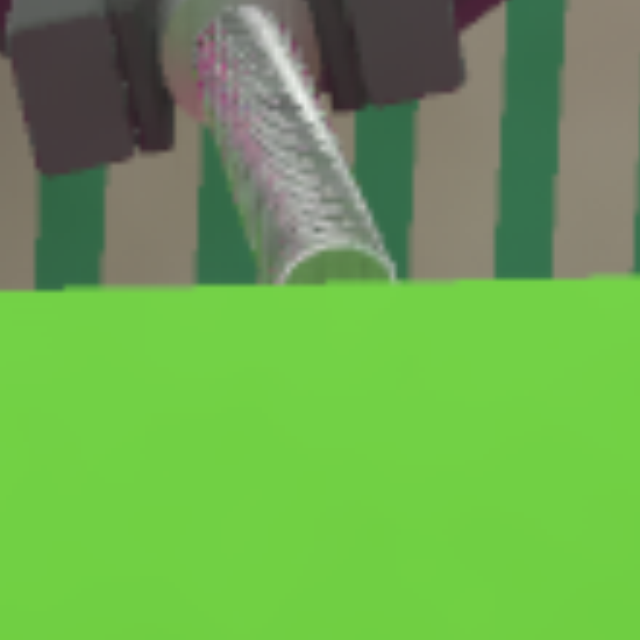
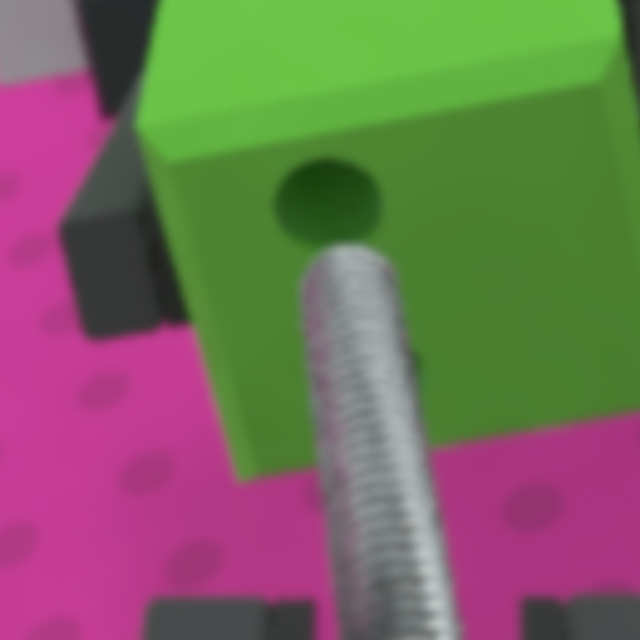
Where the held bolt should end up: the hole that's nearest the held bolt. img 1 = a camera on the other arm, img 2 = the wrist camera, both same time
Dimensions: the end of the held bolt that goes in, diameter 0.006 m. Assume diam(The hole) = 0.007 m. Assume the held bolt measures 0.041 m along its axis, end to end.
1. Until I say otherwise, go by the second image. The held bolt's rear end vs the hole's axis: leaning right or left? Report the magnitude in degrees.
right, 5.8 deg

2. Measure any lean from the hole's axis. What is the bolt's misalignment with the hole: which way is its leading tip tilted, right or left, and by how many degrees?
Left, 5.8 degrees

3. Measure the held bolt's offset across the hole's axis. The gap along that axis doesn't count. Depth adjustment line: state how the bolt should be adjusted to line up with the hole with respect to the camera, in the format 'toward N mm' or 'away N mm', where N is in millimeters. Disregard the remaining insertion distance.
away 1.0 mm

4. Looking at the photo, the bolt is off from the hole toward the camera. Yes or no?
Yes

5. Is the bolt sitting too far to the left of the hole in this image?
No
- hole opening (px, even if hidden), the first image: (390, 426)
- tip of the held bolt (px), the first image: (337, 304)
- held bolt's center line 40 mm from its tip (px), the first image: (233, 29)
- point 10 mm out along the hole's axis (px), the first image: (373, 320)
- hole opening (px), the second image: (328, 206)
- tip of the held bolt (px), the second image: (348, 286)
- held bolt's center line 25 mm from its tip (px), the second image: (390, 571)
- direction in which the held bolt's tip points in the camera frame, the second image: [-0.08, -0.34, 0.94]
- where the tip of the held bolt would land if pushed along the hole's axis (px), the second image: (350, 193)
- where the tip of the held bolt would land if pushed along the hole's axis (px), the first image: (351, 413)
